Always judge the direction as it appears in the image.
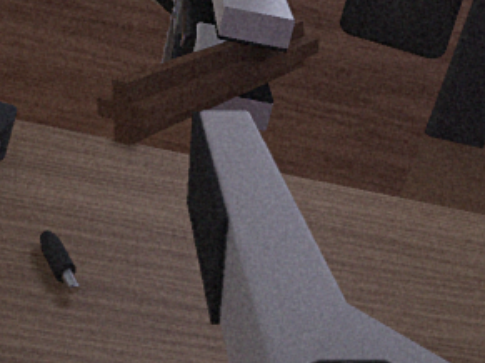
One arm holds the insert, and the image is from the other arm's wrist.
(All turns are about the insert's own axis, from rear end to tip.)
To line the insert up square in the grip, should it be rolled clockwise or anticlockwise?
clockwise

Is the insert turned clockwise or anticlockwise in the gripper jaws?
anticlockwise
